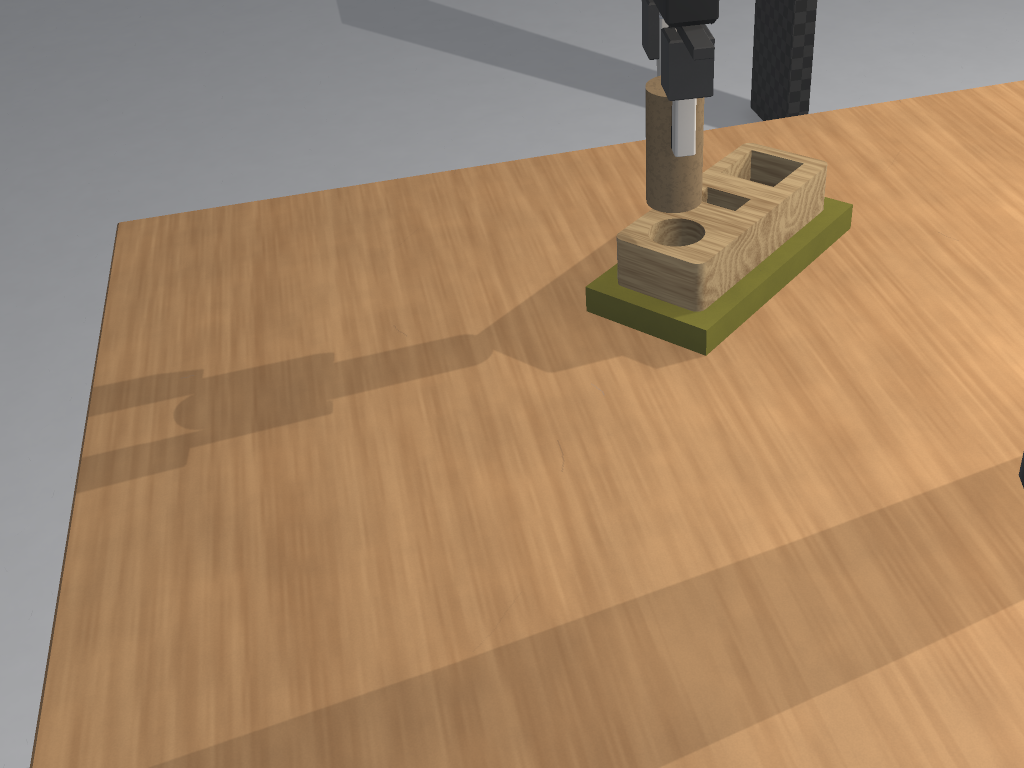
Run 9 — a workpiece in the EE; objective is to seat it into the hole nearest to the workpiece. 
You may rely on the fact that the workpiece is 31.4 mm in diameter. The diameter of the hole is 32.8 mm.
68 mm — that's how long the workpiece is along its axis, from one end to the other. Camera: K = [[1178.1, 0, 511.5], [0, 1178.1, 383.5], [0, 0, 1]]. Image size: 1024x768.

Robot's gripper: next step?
Move the workpiece 2 mm to the right. Then push it straight in.
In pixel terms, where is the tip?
[673, 199]
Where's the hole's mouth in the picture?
[676, 232]
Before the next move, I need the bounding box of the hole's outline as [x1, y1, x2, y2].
[648, 218, 705, 246]
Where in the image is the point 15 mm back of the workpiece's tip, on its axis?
[674, 175]
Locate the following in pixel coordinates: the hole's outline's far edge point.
[676, 218]
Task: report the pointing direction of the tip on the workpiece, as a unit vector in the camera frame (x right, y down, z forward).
[0.08, 0.80, 0.60]
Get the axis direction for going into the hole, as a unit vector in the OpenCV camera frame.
[0.08, 0.80, 0.59]
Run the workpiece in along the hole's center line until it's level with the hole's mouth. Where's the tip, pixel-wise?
[673, 232]
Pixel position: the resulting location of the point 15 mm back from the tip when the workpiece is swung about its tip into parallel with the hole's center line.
[674, 175]
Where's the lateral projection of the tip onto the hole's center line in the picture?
[676, 199]
